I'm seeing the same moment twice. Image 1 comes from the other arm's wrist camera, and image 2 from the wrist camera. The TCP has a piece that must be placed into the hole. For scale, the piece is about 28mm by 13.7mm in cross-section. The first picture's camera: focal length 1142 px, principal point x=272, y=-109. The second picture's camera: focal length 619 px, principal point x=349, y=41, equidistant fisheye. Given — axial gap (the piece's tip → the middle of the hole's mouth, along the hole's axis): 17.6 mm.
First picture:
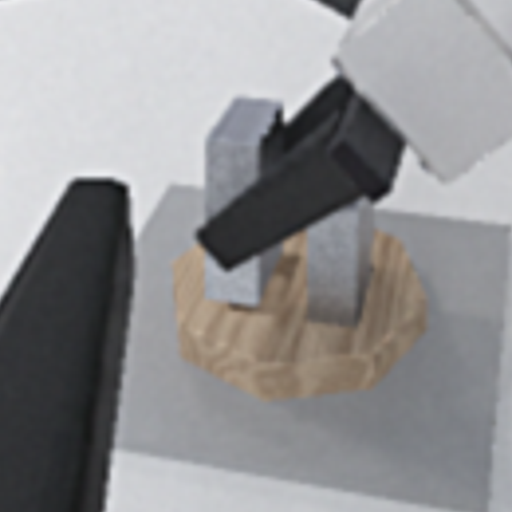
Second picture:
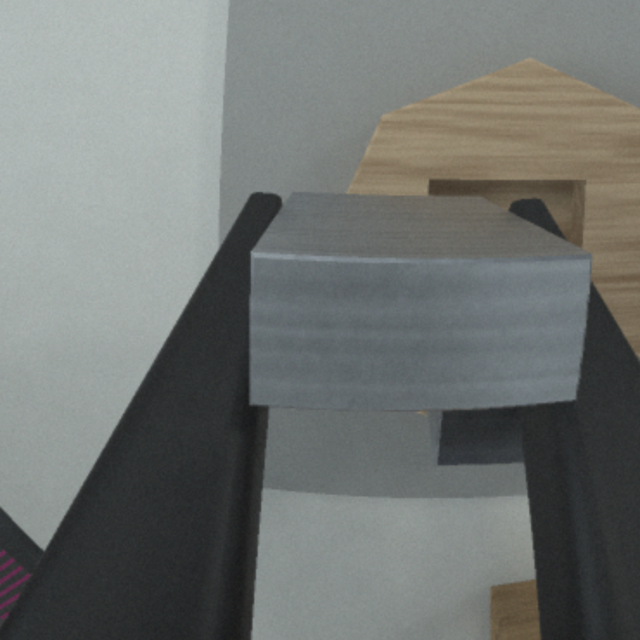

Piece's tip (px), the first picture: x=246, y=274
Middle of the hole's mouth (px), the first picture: x=265, y=281
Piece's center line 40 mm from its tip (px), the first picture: x=245, y=133
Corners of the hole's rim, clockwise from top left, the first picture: x=253, y=248, x=301, y=255, x=278, y=317, x=227, y=309
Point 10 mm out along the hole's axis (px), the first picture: x=265, y=251
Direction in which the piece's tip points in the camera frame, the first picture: [0.00, 0.98, 0.22]
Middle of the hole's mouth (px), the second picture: x=507, y=220
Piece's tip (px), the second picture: x=385, y=239
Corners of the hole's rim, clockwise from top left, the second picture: x=428, y=178, x=586, y=179, x=581, y=258, x=424, y=259
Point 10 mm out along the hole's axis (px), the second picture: x=519, y=229
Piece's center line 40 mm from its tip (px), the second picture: x=418, y=324
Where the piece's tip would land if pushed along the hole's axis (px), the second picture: x=385, y=220
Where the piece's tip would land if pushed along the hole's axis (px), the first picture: x=247, y=330
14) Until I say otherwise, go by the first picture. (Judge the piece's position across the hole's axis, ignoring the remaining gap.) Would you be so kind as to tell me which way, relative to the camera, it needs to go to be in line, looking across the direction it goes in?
Away from the camera
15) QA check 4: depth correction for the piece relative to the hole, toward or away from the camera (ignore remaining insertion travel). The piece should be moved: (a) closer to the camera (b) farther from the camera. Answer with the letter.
b
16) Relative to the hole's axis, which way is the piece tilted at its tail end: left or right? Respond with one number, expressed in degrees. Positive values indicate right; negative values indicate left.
1
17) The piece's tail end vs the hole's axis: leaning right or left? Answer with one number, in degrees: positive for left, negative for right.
-1
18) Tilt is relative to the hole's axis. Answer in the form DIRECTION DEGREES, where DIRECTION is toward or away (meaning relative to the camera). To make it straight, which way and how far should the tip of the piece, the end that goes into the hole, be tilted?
away 4
